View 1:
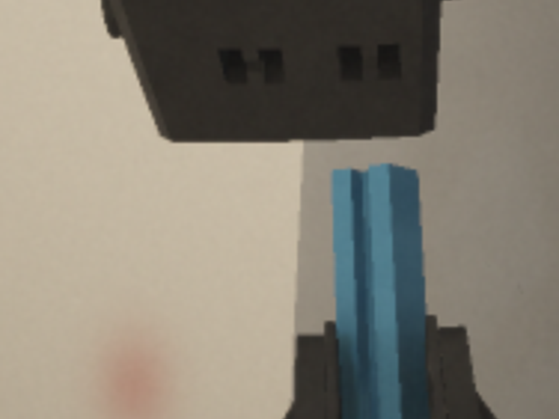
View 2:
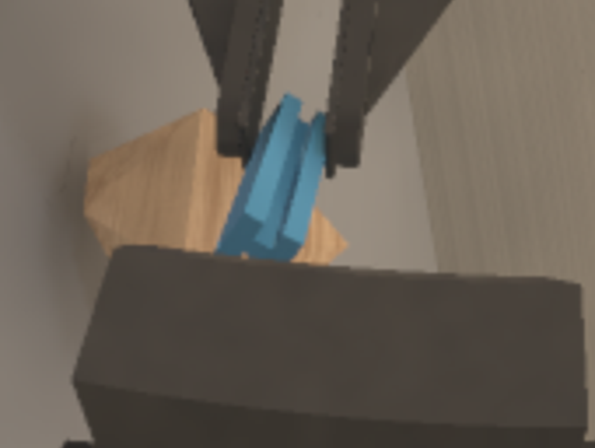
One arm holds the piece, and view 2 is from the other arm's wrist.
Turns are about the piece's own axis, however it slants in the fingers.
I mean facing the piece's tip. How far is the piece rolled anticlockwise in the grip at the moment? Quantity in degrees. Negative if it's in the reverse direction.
-29

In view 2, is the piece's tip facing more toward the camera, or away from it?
Toward
